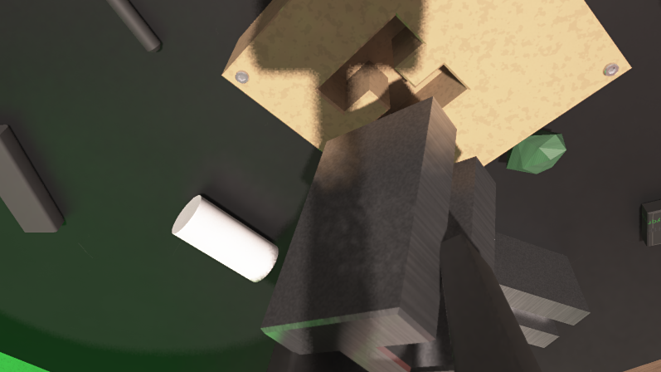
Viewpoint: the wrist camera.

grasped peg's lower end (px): [411, 160]
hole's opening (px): [392, 90]
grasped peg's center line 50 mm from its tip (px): [385, 303]
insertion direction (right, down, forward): [0.01, -0.64, 0.76]
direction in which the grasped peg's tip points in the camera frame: [0.20, -0.73, 0.65]
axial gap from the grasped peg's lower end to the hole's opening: 0.037 m
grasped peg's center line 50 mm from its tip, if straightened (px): [426, 291]
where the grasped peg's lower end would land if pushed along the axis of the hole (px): [404, 99]

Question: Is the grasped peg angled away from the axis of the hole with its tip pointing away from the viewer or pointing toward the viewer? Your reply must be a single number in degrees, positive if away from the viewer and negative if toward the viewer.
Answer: -7

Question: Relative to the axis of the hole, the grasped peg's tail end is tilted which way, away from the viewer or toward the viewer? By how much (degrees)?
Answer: away, 7°

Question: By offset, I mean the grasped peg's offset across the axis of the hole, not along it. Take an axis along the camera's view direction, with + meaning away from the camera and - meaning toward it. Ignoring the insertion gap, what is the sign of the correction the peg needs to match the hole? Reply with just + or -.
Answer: -

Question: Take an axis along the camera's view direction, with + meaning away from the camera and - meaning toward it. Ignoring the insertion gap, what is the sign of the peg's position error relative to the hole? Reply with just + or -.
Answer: +

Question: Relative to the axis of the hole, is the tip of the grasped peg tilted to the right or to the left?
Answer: right

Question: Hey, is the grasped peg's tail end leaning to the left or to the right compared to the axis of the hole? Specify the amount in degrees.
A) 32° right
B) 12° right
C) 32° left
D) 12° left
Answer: D

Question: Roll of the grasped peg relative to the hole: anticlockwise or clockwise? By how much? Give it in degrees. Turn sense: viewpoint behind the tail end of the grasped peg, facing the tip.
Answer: clockwise, 9°

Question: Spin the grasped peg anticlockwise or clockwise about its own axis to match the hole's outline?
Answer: anticlockwise
